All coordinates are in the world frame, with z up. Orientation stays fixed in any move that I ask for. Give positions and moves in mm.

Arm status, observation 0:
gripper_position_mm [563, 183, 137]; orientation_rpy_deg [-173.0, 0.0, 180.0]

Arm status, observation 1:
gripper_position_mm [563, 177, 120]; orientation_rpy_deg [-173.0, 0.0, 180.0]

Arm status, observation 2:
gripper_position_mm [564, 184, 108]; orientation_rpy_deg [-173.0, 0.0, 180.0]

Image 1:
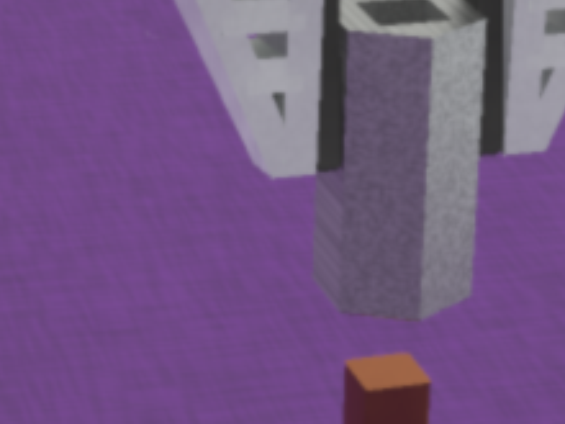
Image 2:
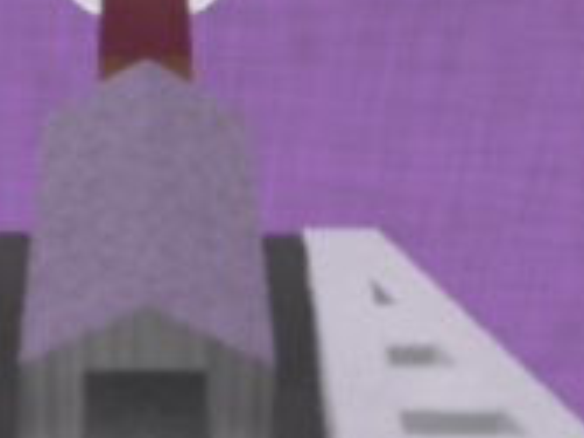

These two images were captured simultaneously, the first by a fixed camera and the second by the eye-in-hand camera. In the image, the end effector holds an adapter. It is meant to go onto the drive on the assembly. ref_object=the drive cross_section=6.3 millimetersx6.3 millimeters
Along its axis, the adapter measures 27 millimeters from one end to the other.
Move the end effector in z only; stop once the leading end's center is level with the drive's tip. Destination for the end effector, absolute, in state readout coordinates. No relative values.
[564, 184, 100]
